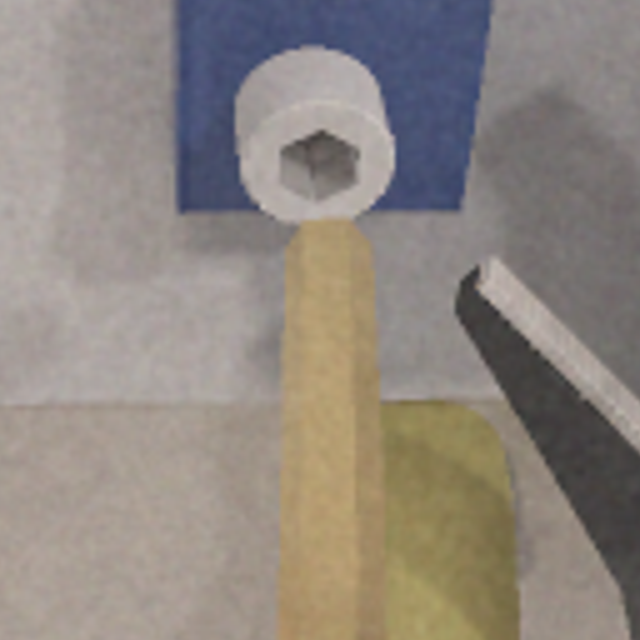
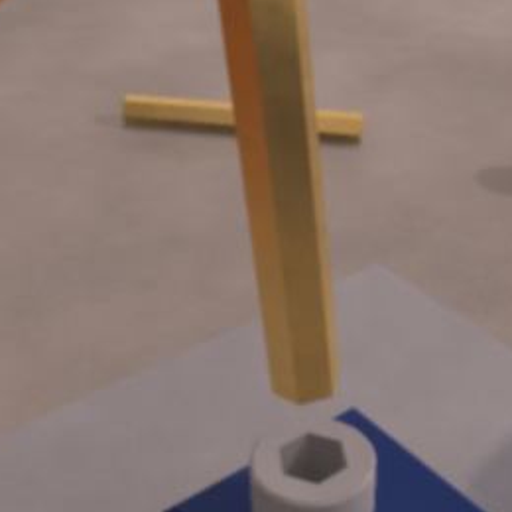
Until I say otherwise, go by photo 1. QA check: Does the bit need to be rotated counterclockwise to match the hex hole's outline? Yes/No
Yes
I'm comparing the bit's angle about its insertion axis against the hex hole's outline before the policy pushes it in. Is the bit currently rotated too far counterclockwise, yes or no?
No.
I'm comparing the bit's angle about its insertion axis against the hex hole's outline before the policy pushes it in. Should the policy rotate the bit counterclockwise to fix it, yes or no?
Yes.
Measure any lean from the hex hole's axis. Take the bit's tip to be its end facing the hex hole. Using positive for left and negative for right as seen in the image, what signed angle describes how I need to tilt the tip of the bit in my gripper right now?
6°
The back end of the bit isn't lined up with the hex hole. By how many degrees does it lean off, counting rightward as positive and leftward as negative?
-6°
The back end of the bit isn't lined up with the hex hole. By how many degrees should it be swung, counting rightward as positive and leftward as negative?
+6°
